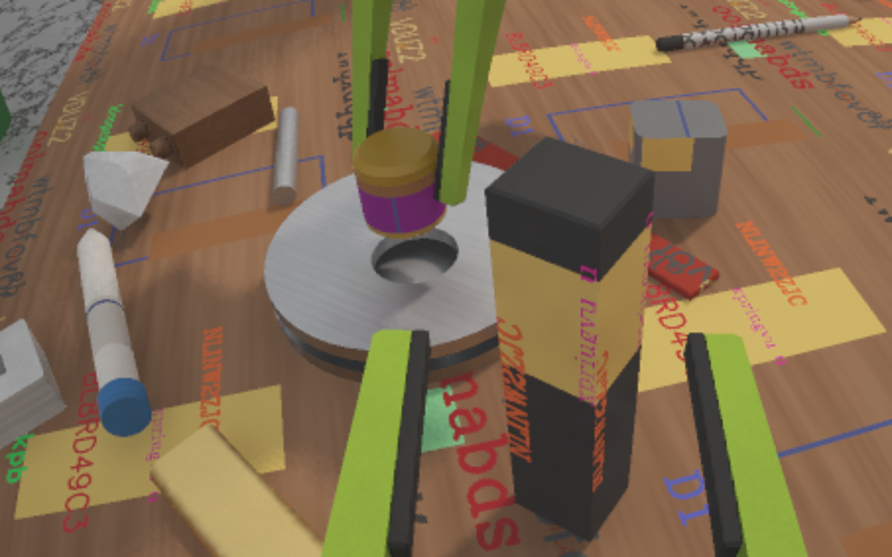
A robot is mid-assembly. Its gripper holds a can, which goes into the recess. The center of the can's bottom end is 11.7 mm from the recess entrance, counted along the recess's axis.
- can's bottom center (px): (406, 217)
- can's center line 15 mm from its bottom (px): (399, 176)
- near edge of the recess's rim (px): (419, 282)
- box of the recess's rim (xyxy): [371, 226, 458, 283]
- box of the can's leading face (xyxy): [372, 196, 441, 239]
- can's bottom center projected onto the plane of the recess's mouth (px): (411, 247)
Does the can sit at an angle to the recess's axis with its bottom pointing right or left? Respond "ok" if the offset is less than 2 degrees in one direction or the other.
ok
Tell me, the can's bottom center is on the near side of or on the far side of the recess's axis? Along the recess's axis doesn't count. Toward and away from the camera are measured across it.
far side
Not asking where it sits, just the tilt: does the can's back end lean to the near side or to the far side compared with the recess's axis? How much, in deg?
0 degrees
